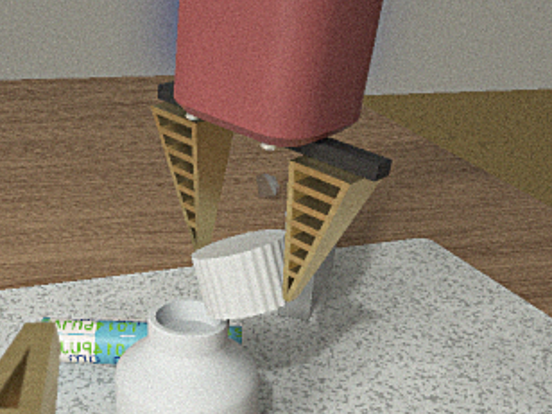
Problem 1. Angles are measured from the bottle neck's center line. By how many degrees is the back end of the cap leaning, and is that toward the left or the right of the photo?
17°, toward the left.

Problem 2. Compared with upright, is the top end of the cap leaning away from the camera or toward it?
away

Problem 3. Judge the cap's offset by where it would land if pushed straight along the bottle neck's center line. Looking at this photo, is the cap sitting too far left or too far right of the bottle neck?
It's sitting too far right.

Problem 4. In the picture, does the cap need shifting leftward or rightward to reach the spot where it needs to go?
It needs shifting leftward.
